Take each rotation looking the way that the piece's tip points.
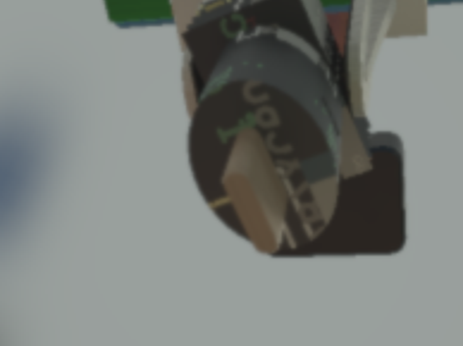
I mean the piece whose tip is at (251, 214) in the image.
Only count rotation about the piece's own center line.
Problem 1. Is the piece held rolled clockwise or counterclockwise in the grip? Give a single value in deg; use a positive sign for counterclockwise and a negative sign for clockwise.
-17

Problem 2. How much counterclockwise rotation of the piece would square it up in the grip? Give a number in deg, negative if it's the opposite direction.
17
